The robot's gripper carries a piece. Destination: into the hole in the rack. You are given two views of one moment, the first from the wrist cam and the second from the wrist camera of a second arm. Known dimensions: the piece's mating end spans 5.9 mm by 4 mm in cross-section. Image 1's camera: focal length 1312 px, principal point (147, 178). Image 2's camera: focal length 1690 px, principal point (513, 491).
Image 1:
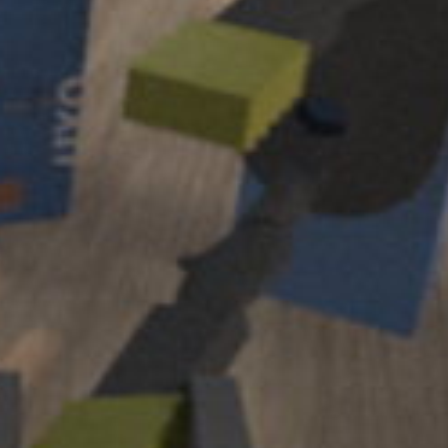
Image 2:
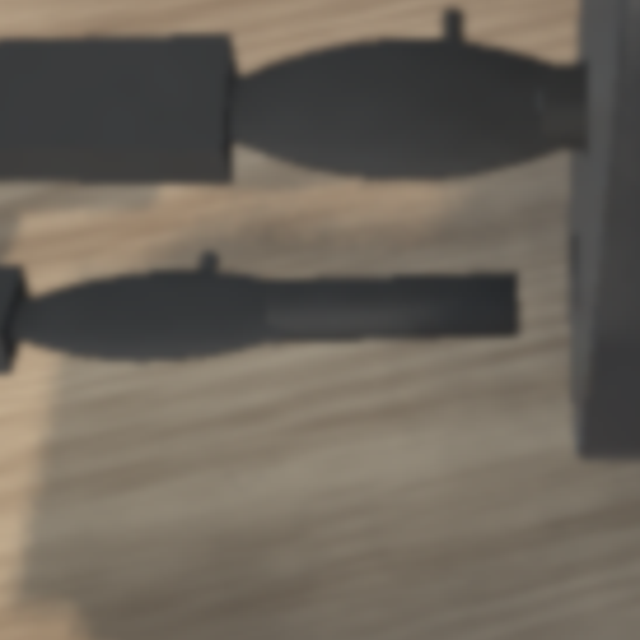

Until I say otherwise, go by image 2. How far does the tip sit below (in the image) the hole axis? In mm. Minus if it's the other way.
2.8
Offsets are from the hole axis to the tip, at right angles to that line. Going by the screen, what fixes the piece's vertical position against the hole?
Bring it higher
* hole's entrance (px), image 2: (574, 267)
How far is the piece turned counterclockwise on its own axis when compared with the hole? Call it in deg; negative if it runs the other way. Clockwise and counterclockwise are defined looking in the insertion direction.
23
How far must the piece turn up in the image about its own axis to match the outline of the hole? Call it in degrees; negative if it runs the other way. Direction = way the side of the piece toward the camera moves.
-23
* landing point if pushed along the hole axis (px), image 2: (572, 303)
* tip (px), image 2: (519, 304)
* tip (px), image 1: (305, 169)
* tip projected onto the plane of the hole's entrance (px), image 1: (313, 158)
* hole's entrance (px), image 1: (320, 119)
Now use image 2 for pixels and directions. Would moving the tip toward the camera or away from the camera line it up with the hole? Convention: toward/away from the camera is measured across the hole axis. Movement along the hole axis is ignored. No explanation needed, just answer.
toward
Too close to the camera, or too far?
Too far.
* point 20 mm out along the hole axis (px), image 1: (275, 174)
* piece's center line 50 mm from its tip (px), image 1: (165, 372)
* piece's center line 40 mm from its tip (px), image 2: (13, 319)
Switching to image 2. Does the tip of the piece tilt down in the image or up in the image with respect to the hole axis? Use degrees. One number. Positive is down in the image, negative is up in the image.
-1
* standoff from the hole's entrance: 4.2 mm
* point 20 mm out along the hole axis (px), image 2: (311, 269)
